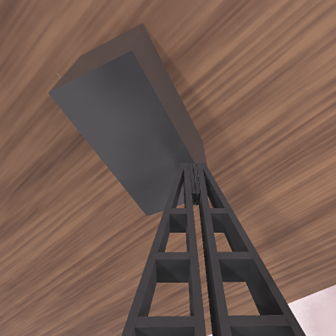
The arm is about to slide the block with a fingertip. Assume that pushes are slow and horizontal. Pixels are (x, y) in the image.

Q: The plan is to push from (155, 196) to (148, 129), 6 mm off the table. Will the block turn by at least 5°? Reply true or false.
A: false
